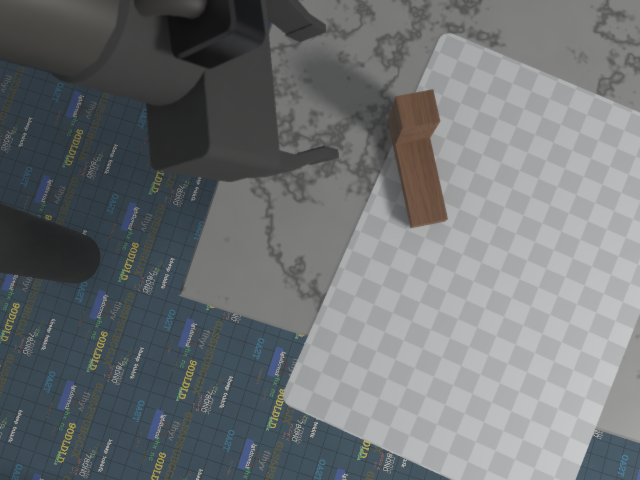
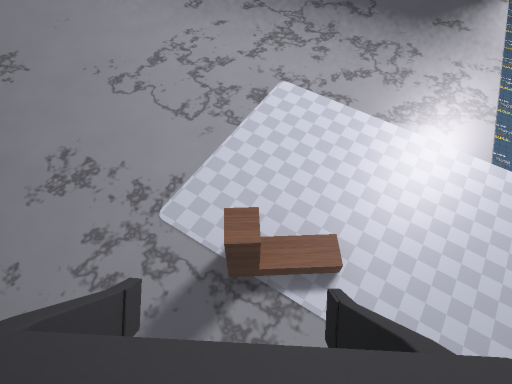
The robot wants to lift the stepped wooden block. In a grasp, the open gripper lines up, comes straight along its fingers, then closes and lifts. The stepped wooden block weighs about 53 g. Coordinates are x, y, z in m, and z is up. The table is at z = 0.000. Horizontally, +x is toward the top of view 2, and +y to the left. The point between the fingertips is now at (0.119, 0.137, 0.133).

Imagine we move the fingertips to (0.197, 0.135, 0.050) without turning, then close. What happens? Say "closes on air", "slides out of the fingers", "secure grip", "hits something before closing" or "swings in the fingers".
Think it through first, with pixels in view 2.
Open fingertips: (191, 234) and (296, 239)
Their height above the table: 0.050 m
Way in: clear.
The fingers overlap it by 0.022 m from their tips.
Width at the pads: 0.028 m
Once gripped, the pads press on it head-on.
Weight: about 53 g
Center of mass: (265, 248)
The pads can hold that.
Answer: secure grip

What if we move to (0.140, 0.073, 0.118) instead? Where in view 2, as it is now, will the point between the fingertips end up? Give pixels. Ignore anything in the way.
(356, 277)

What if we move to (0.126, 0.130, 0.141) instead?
(247, 288)
